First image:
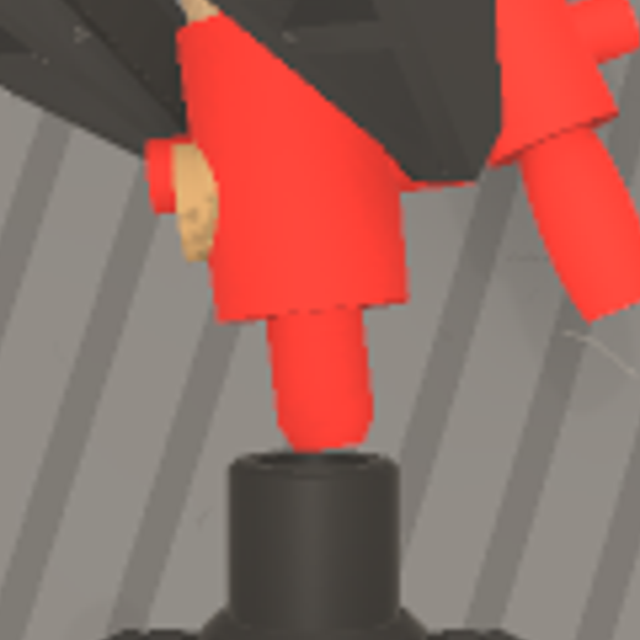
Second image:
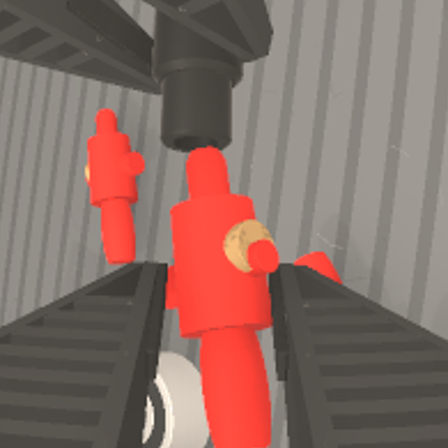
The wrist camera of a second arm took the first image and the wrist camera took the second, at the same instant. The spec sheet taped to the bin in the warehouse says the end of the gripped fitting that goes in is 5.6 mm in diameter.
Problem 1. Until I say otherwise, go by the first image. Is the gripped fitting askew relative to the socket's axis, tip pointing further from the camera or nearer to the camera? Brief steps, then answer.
If it were straight, the gripped fitting would be seen about 83° from end-on
It's seen about 88° from end-on
Its rear end leans 88 - 83 = 5° further from the camera, so its tip points nearer to the camera
=> Nearer

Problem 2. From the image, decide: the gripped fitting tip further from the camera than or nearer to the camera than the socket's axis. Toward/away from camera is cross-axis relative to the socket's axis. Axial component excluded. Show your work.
The first image: tip at [329, 446], socket at [313, 460]
The second image: tip at [204, 152], socket at [195, 143]
Let g be the gap along the axis, d the offset away from the first image's camera, and s the offset to the right in the first image
s ≈ 0.9 mm
In the first image it looks 0.8 mm out along the axis: 0.99 g + 0.13 d = 0.8
In the second image it looks 1.2 mm across the axis (right is positive): 0.72 d - 0.69 s = 1.2
Solving: g = 0.5 mm, d = 2.5 mm
=> Further

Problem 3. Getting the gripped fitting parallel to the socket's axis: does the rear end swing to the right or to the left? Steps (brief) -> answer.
Tip at [329, 446]
20 mm back along its center line: [289, 103]
If it were straight, that would be at [329, 98]
The difference has a component of 40.3 px to the left
At about 17.34 px/mm, that's 40.3 / 17.34 = 2.3 mm
Its rear end leans asin(2.3 / 20) = 7° that way, so its tip points to the right
=> Right
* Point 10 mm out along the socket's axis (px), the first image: [313, 282]
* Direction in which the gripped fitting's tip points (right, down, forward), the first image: [0.12, 0.98, -0.18]
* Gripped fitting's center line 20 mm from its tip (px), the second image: [223, 295]
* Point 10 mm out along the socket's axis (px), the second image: [194, 215]
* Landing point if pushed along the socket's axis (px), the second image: [204, 149]
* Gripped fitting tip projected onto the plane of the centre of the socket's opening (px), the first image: [329, 454]
